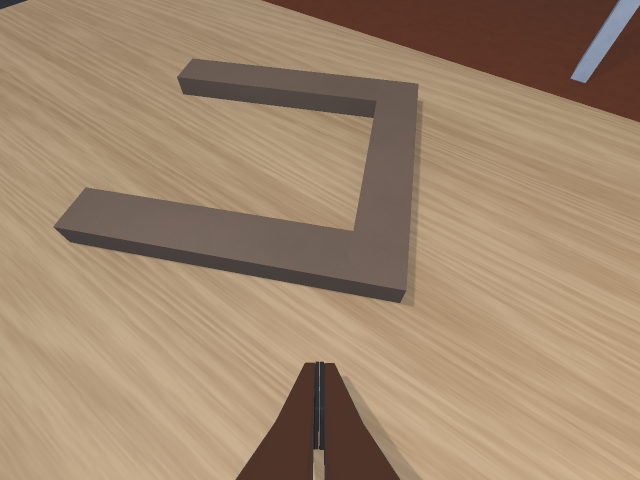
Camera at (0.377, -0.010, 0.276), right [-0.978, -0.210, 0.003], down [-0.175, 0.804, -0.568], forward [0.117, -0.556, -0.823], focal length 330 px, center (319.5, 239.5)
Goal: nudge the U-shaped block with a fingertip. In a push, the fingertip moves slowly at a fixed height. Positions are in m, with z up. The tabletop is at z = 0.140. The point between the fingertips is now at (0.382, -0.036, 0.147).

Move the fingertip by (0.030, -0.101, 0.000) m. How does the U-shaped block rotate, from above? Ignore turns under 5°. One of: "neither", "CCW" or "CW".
neither
